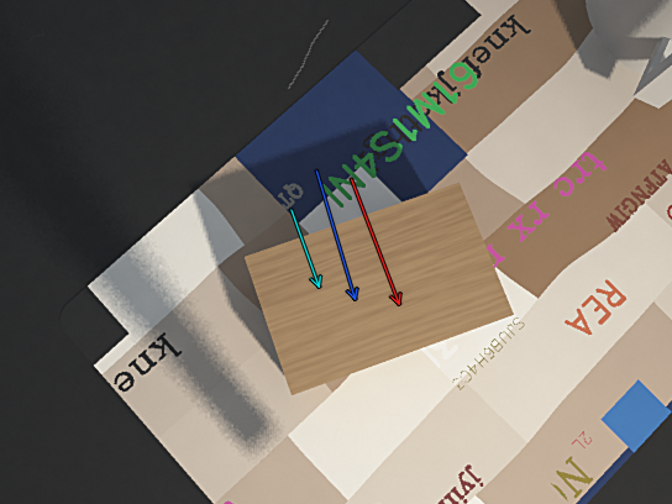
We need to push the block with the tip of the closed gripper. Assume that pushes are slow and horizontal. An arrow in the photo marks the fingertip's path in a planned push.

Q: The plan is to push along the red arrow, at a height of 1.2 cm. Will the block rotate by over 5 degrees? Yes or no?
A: Yes
